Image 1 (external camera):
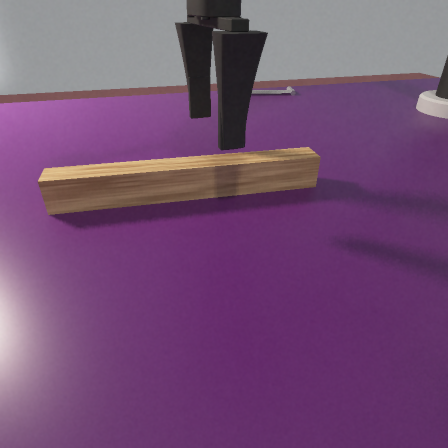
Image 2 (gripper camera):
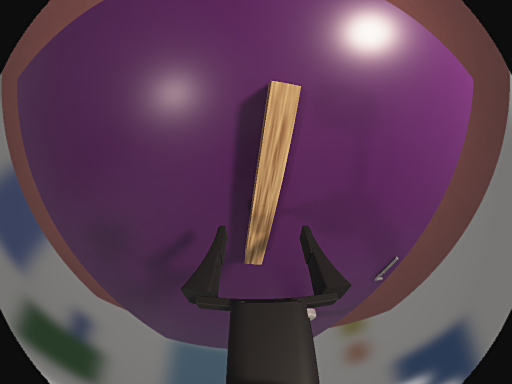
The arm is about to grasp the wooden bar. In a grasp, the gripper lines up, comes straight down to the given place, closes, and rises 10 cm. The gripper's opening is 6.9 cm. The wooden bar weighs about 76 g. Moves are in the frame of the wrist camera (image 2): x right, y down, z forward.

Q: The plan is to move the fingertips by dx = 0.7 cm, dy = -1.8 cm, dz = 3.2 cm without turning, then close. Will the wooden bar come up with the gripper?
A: Yes

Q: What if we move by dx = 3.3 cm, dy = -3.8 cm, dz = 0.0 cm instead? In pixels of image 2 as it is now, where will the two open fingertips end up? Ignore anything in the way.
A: [263, 190] and [334, 191]

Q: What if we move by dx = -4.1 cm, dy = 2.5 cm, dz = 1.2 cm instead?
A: [191, 250] and [256, 253]
